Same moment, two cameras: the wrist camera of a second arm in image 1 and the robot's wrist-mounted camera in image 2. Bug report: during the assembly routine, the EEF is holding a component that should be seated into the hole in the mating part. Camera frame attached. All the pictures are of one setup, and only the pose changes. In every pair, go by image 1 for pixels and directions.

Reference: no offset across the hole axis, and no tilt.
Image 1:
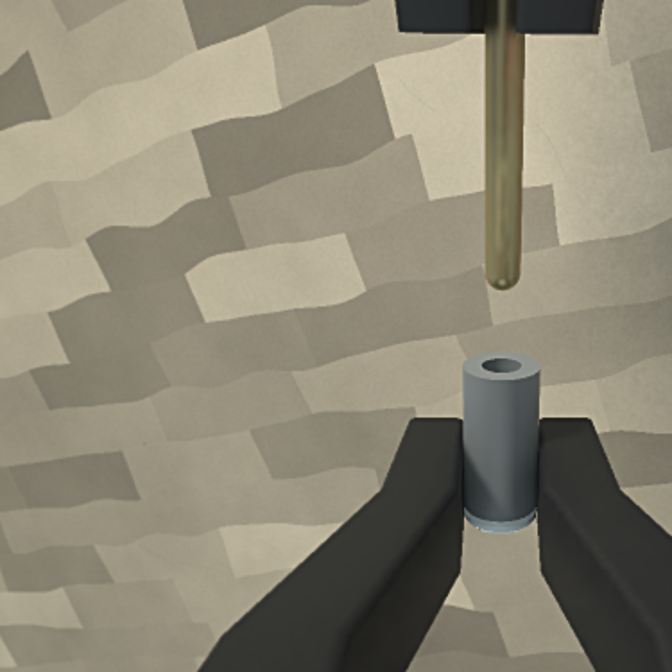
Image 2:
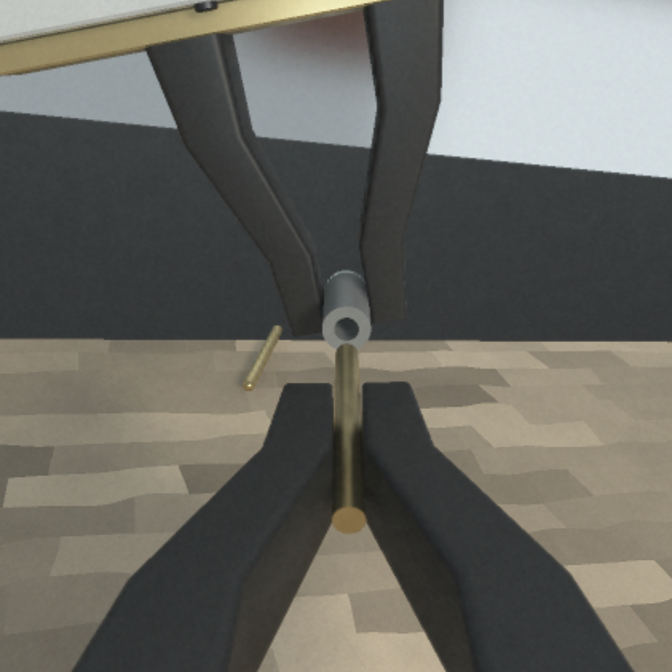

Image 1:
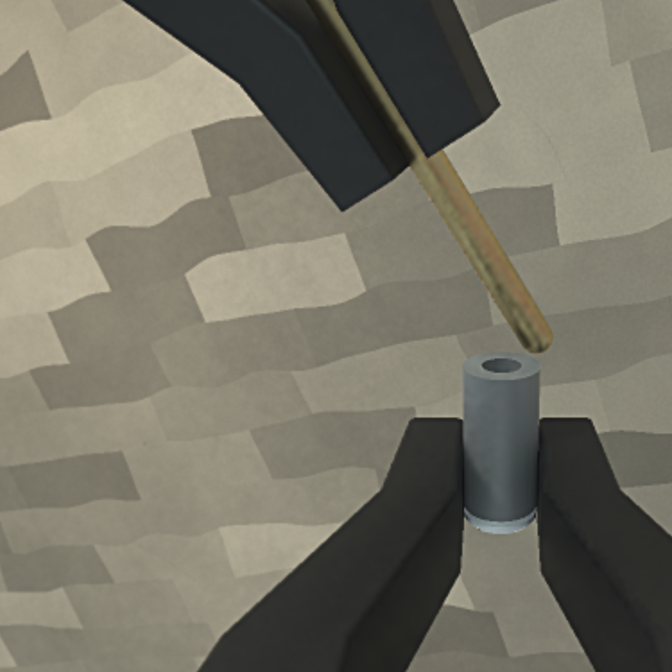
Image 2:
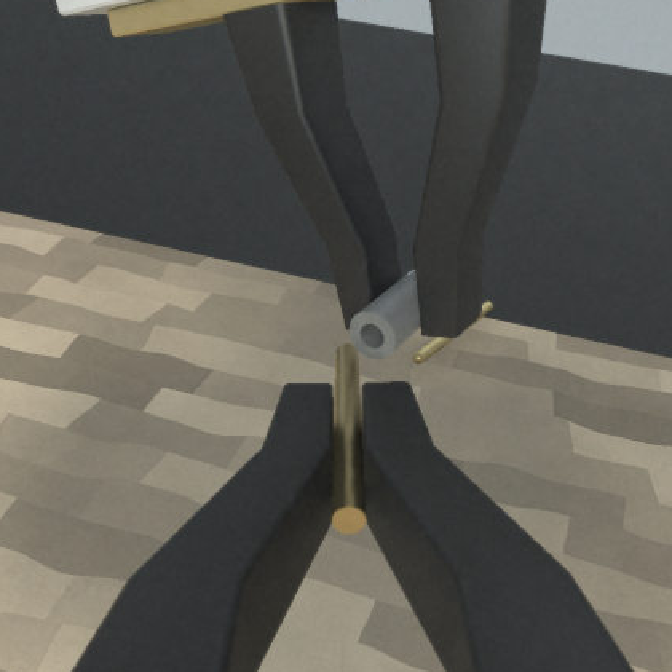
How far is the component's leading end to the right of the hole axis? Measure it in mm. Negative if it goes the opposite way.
6.4
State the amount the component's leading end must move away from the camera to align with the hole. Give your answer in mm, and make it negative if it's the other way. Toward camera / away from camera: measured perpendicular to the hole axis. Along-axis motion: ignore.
-3.7
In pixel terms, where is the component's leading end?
[544, 350]
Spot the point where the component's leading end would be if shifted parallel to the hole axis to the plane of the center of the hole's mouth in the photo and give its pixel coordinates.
[544, 357]

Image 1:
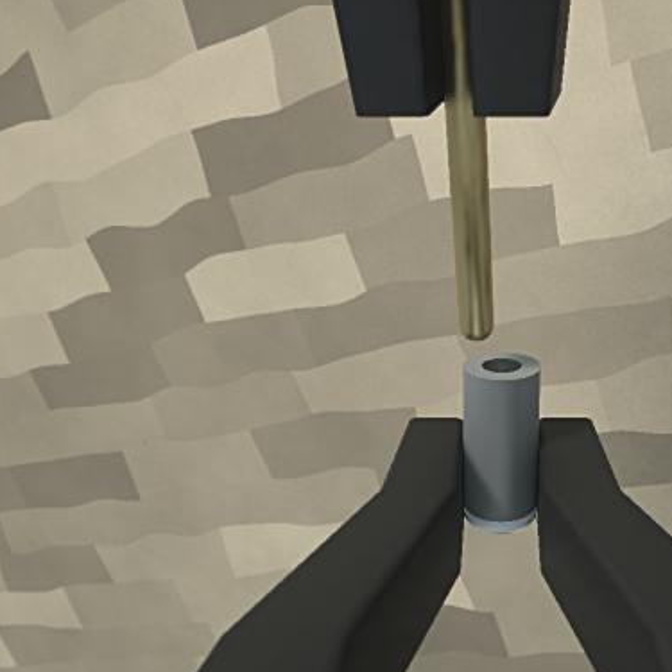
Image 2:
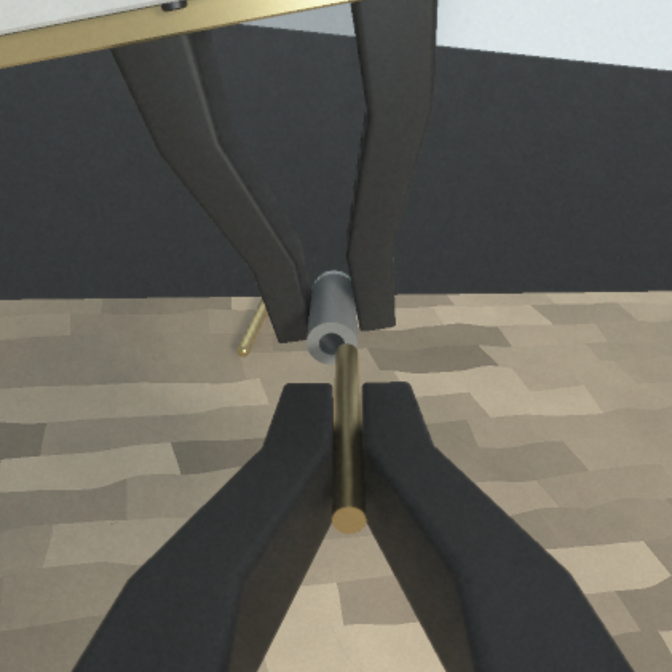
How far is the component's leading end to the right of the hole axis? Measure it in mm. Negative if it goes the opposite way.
-3.6
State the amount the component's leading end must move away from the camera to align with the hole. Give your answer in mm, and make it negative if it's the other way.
0.4
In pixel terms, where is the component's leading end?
[477, 339]
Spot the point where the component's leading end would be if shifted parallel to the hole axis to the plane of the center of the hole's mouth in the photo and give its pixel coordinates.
[477, 366]

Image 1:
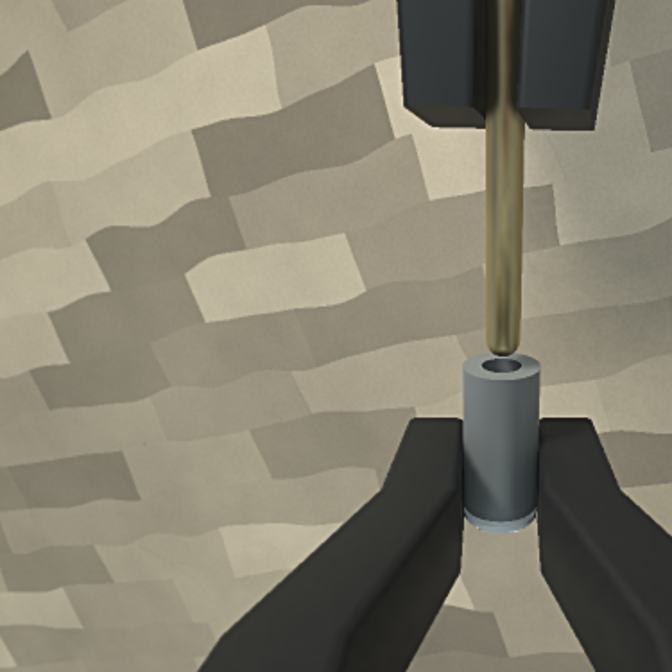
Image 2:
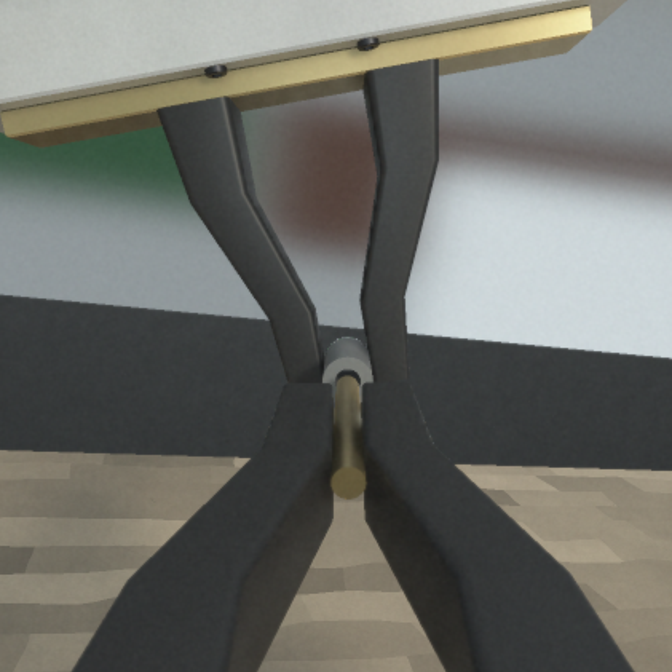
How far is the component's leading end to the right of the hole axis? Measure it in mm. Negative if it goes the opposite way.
0.2
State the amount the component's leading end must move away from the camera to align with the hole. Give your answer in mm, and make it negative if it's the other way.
-0.2
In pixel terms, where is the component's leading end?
[502, 355]
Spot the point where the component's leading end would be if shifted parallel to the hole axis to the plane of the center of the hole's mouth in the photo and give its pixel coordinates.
[502, 364]

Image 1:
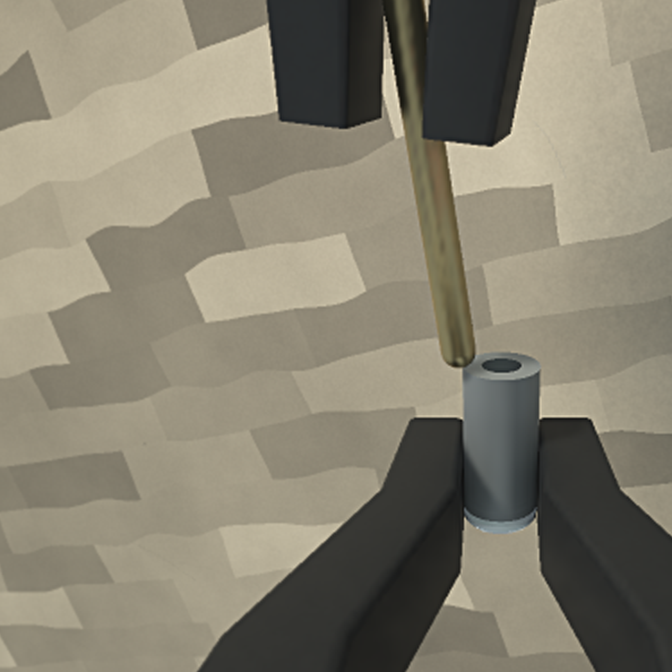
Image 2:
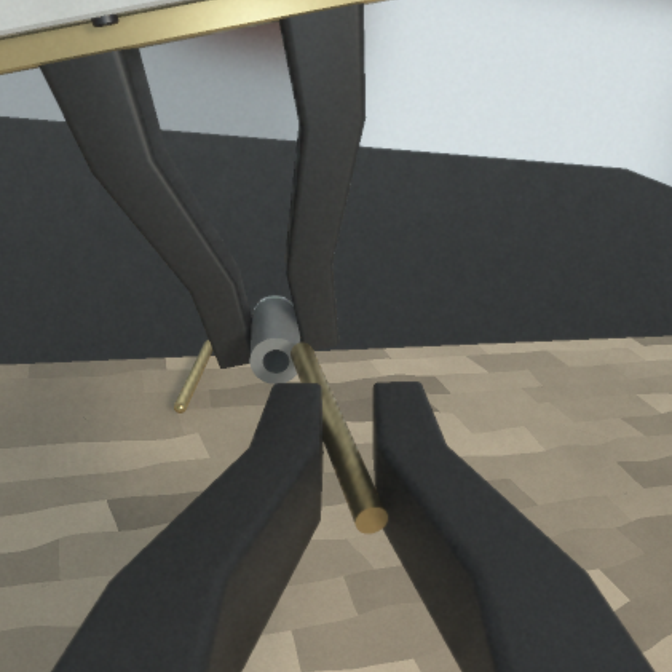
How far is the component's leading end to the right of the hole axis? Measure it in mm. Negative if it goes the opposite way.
-5.9
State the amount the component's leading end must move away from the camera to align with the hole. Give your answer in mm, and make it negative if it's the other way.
2.0
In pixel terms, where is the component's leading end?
[461, 367]
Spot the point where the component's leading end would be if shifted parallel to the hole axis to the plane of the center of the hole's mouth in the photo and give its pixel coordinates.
[461, 370]

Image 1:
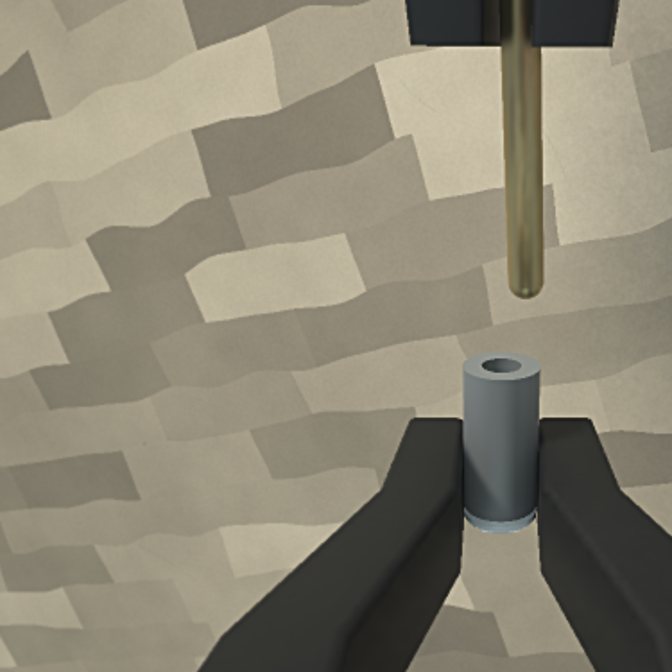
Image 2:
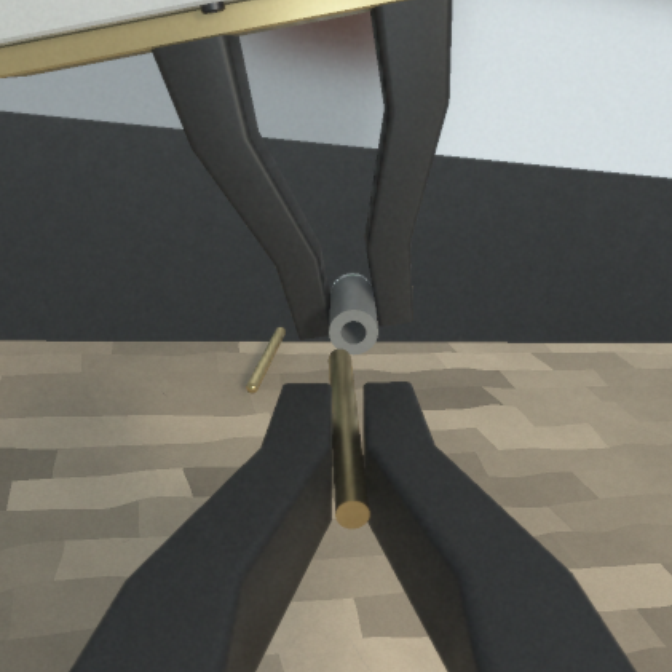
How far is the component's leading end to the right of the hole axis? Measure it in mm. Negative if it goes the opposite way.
3.4
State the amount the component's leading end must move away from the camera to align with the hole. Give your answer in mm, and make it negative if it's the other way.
-0.6
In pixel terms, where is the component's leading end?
[526, 298]
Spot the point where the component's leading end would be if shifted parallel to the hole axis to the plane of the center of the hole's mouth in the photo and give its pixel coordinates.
[524, 364]
